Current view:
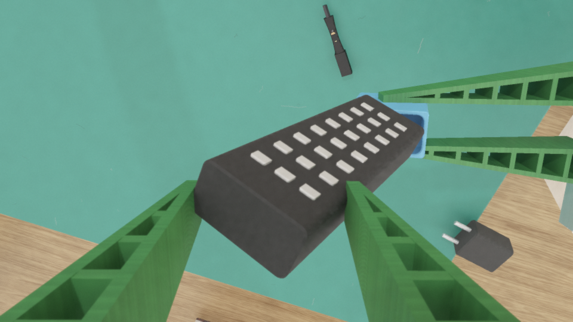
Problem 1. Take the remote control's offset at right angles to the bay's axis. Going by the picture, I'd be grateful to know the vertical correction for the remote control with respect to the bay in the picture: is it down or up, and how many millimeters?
Down, 5.5 mm

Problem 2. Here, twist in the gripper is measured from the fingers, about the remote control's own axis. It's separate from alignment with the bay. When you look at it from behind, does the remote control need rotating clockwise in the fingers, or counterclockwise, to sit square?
counterclockwise

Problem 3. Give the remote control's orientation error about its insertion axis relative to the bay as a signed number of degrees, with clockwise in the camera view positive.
25°

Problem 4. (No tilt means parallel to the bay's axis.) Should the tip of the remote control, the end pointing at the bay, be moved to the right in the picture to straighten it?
No
